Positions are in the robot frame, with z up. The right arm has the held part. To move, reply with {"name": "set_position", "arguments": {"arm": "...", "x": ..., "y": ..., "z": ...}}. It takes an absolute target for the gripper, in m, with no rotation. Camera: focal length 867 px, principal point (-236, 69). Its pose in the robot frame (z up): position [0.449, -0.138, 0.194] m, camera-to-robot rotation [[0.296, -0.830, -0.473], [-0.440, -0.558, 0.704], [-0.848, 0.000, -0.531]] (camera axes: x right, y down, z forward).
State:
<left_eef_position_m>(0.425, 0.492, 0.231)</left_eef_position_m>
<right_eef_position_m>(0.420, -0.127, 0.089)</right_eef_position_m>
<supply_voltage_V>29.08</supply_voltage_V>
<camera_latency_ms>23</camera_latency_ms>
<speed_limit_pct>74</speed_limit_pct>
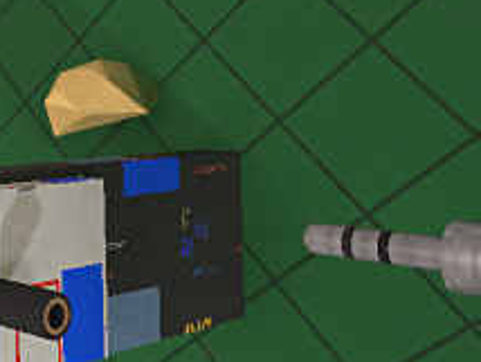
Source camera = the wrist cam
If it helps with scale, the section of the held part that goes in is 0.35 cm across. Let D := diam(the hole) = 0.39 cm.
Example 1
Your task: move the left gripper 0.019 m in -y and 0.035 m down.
{"name": "set_position", "arguments": {"arm": "left", "x": 0.425, "y": 0.473, "z": 0.196}}
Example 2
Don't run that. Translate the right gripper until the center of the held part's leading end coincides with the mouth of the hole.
{"name": "set_position", "arguments": {"arm": "right", "x": 0.385, "y": -0.107, "z": 0.088}}
